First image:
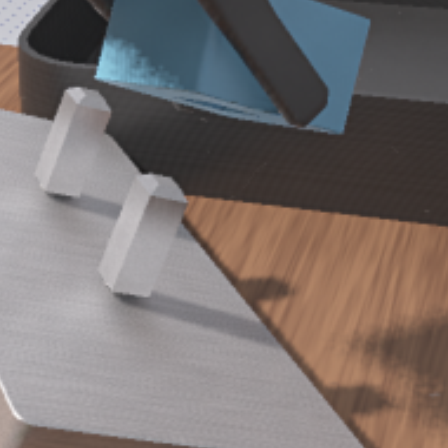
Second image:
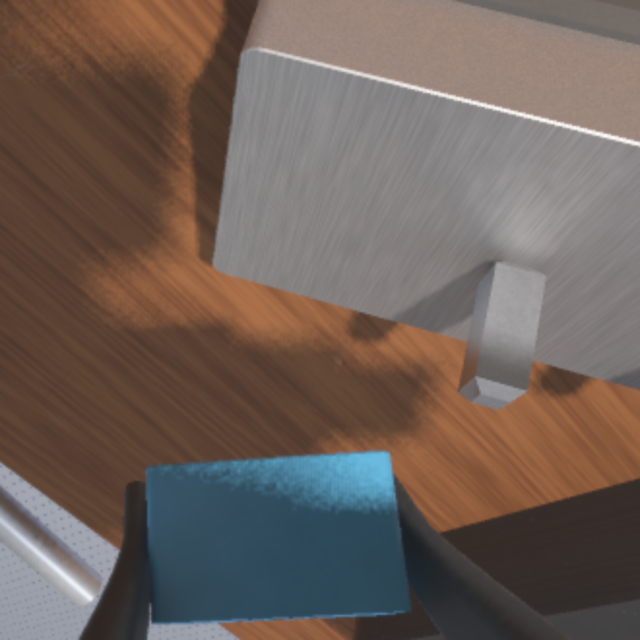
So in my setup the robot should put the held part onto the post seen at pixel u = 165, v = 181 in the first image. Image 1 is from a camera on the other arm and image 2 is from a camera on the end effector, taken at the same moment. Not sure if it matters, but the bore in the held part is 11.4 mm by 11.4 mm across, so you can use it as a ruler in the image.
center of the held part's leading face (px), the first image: (215, 106)
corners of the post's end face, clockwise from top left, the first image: (150, 173), (171, 178), (180, 188), (159, 184)
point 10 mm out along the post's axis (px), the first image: (183, 137)
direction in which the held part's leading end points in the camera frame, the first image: [-0.23, 0.97, 0.03]
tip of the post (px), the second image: (489, 401)
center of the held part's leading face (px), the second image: (265, 478)
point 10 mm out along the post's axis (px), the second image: (479, 456)
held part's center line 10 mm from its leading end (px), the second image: (271, 548)
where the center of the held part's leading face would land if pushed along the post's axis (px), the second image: (310, 310)
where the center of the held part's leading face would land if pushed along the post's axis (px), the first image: (156, 248)

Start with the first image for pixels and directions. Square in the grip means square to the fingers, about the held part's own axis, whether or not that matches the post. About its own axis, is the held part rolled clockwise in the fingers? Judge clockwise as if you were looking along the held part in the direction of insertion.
no

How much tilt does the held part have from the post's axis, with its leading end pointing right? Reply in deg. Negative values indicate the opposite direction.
8.7

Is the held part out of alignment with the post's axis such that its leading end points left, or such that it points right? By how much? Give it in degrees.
8.7° right

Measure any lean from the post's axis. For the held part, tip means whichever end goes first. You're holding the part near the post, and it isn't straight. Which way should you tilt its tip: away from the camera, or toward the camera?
away

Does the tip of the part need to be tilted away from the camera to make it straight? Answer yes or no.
yes

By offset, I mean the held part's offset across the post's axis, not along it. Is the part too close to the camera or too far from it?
Too close

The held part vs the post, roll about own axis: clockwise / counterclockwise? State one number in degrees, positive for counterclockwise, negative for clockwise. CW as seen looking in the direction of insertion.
6.3
